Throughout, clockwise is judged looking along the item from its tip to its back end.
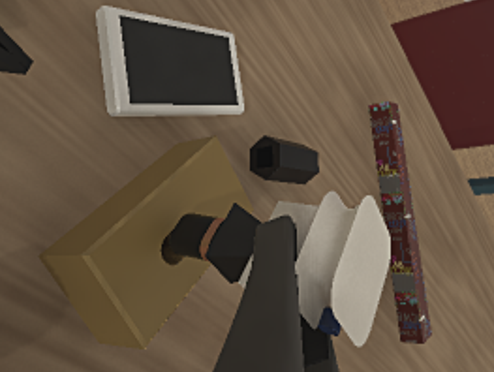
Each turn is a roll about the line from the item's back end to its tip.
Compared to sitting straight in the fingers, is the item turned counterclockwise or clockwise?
Clockwise
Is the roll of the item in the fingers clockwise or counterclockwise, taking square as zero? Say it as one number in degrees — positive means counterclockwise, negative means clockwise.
-17
